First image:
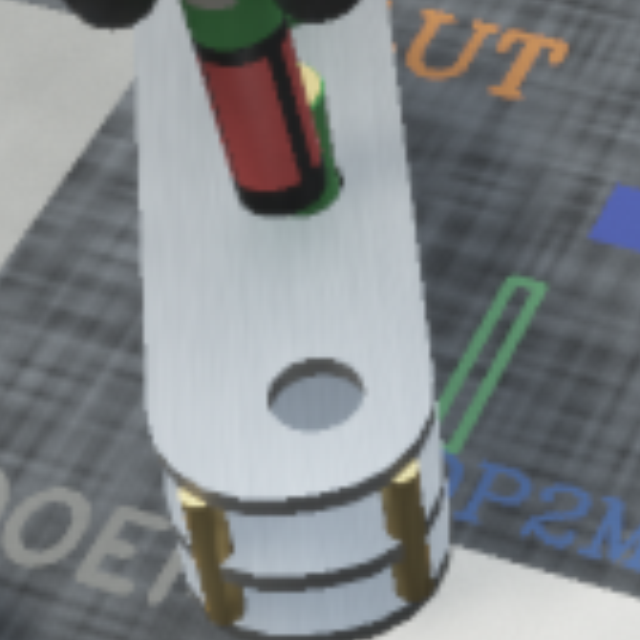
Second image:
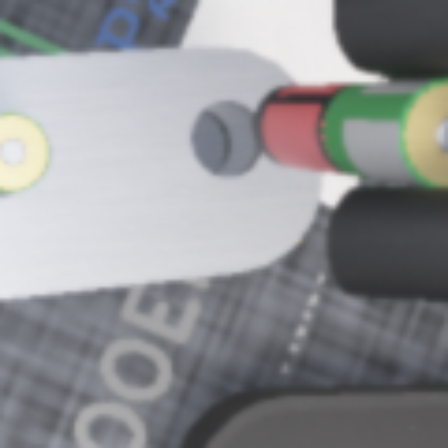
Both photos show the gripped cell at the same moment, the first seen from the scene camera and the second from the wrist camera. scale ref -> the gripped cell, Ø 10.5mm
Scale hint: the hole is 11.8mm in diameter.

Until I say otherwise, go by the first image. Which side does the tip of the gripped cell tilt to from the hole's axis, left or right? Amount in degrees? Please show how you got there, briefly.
Tip at (283, 187)
20 mm back along its center line: (245, 51)
If it were straight, that would be at (260, 55)
The difference has a component of 14.5 px left
At about 9.37 px/mm, that's 14.5 / 9.37 = 1.5 mm
Its tail end leans asin(1.5 / 20) = 4° that way, so its tip points right
Answer: Right, 4°
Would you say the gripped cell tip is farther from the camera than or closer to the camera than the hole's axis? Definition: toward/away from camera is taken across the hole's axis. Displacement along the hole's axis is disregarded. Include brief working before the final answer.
The first image: tip at (283, 187), hole at (315, 394)
The second image: tip at (290, 126), hole at (227, 139)
Let g be the gap along the axis, d the offset away from the first image's camera, and s the offset to the right in the first image
s ≈ 0.3 mm
In the first image it looks 23.5 mm out along the axis: 0.66 g + 0.75 d = 23.5
In the second image it looks 8.1 mm out along the axis: 0.34 g - 0.94 d + 0.02 s = 8.1
Solving: g = 32.2 mm, d = 3.0 mm
Answer: Farther
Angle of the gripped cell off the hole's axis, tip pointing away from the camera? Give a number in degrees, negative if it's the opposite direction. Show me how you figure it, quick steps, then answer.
Tip at (283, 187)
20 mm back along its center line: (245, 51)
If it were straight, that would be at (260, 55)
The difference has a component of 6.8 px farther from the camera
At about 6.27 px/mm, that's 6.8 / 6.27 = 1.1 mm
Its tail end leans asin(1.1 / 20) = 3° that way, so its tip points closer to the camera
Answer: -3
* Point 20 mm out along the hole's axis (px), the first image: (296, 280)
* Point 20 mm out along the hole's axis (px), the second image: (276, 131)
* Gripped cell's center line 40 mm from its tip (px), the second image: (432, 134)
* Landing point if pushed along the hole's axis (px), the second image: (209, 140)
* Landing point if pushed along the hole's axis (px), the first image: (314, 376)
